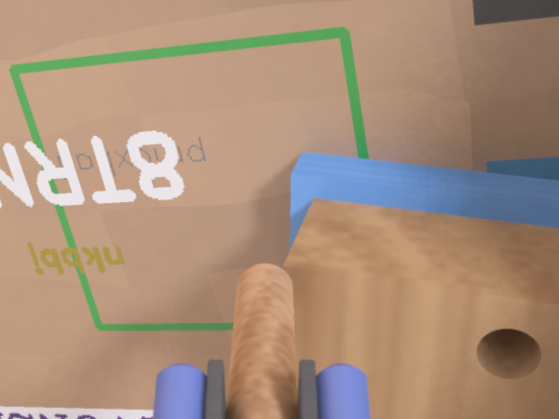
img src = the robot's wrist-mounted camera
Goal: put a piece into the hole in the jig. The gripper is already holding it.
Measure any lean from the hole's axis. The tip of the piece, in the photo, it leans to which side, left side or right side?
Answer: left
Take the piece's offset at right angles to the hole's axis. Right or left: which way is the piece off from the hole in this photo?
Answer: It's off to the left.
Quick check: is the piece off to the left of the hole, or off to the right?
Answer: It's off to the left.
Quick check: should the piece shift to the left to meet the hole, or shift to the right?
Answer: It should shift to the right.
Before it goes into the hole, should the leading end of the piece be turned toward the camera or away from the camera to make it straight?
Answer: toward
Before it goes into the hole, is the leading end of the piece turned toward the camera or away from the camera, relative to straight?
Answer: away
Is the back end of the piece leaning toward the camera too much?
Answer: Yes
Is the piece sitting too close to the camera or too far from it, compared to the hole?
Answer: Too close
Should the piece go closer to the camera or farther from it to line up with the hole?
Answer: Farther
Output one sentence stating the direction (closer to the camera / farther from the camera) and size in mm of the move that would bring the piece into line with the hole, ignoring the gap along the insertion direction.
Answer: Move it 2.0 mm farther from the camera.
